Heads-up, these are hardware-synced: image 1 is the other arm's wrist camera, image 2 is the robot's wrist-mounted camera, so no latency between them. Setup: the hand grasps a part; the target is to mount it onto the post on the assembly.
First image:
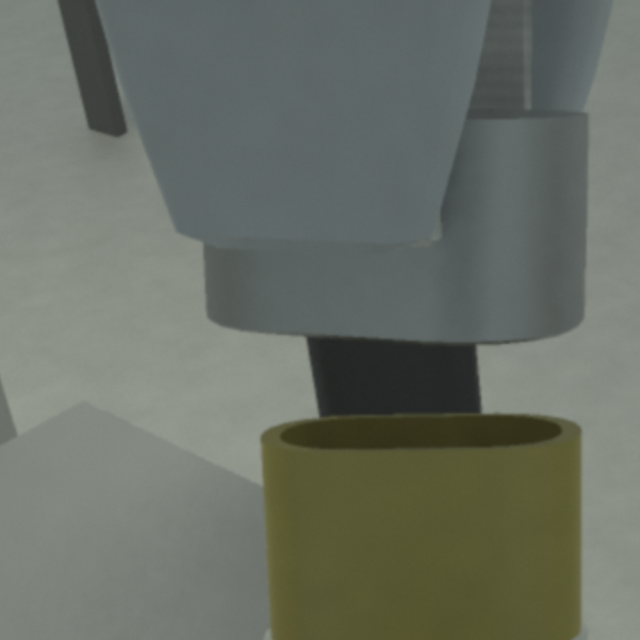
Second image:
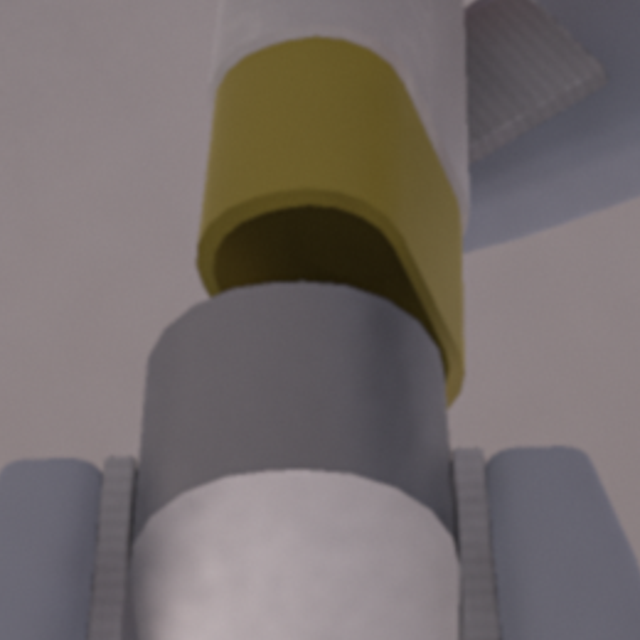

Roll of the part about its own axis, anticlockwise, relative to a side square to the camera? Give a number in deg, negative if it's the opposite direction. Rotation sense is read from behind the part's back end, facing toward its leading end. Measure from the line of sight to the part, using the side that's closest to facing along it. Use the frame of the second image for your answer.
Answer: 2.1
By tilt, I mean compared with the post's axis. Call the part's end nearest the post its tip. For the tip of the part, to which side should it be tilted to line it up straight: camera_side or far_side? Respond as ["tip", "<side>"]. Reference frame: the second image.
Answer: ["tip", "camera_side"]
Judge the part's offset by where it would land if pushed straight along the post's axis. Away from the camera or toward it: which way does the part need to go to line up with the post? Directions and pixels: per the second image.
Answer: toward
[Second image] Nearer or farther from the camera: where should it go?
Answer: nearer
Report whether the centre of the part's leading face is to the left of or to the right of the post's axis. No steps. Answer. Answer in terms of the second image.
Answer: left
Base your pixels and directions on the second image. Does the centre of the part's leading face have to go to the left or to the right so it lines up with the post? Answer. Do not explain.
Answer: right
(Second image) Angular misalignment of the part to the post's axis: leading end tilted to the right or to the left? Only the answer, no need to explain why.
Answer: left
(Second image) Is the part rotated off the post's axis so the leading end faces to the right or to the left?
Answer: left
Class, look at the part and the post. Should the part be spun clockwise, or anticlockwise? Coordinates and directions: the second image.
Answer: anticlockwise
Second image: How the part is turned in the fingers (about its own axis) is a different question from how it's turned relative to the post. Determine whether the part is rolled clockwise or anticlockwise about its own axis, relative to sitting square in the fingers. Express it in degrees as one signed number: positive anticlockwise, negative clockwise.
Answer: 0.0
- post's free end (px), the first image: (421, 431)
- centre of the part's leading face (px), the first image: (394, 317)
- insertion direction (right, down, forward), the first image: [0.02, 0.97, 0.23]
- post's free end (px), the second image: (333, 320)
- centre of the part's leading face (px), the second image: (297, 443)
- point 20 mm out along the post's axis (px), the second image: (322, 564)
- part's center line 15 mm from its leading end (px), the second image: (297, 633)
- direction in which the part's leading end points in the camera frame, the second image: [0.00, -0.64, 0.77]
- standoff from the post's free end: 8.3 mm
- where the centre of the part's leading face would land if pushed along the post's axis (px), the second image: (303, 349)
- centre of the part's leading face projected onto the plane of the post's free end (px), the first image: (397, 424)
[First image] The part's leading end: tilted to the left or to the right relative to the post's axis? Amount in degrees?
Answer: left, 0.8°
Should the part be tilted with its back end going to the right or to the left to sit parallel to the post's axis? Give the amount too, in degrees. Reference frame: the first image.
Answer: left, 0.8°
